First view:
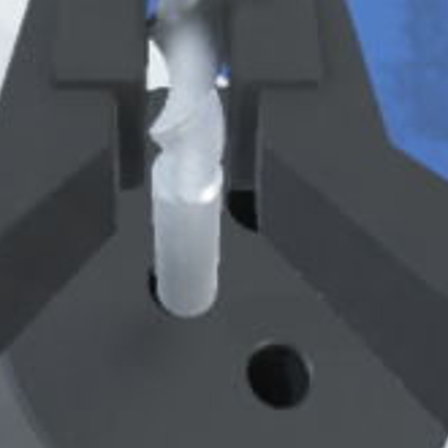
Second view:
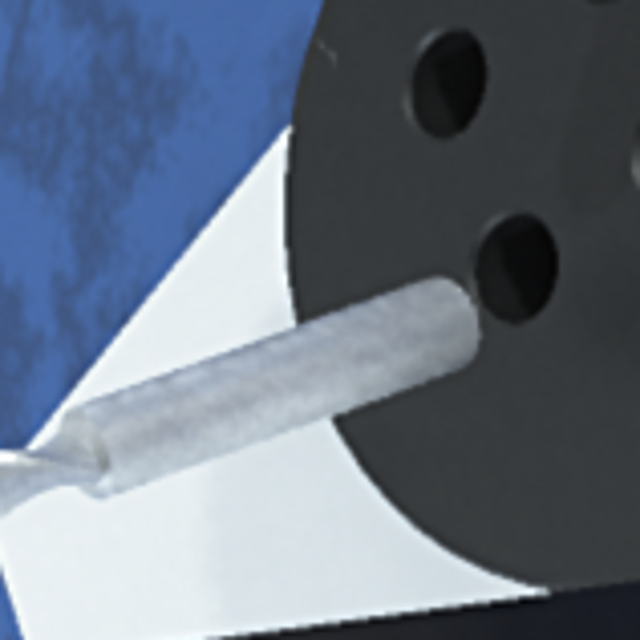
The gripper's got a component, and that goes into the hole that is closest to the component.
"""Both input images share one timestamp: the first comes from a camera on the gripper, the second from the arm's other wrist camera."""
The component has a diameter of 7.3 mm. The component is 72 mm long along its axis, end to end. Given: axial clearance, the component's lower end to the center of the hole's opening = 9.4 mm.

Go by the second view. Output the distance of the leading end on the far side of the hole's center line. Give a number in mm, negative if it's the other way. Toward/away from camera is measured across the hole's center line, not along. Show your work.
The second view: leading end at (453, 320), hole at (511, 269)
The first view: leading end at (187, 291), hole at (180, 283)
Let g be the gap along the axis, d the offset away from the second view's camera, and s the offset downward in the second view
s ≈ 3.7 mm
In the second view it looks 3.9 mm out along the axis: 0.71 g + 0.71 d - 0.01 s = 3.9
In the first view it looks 1.2 mm across the axis (right is positive): -0.83 d - 0.56 s = 1.2
Solving: g = 9.5 mm, d = -3.9 mm
Final answer: -3.9
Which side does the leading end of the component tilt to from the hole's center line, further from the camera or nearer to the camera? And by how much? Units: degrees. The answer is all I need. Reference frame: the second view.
6° nearer
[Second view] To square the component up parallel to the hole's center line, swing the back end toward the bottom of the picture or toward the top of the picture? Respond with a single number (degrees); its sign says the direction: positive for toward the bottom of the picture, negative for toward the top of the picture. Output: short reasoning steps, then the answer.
Leading end at (453, 320)
30 mm back along its center line: (108, 445)
If it were straight, that would be at (115, 344)
The difference has a component of 102.4 px toward the bottom of the picture
At about 13.88 px/mm, that's 102.4 / 13.88 = 7.4 mm
Its back end leans asin(7.4 / 30) = 14° that way, so its leading end points toward the top of the picture
Final answer: -14
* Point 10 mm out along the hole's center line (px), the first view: (201, 253)
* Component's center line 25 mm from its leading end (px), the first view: (186, 203)
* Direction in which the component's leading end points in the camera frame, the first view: [0.00, 0.54, 0.84]
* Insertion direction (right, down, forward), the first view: [-0.26, 0.53, 0.81]
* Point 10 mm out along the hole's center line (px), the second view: (411, 275)
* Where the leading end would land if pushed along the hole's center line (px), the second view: (549, 313)
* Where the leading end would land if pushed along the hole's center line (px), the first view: (167, 318)
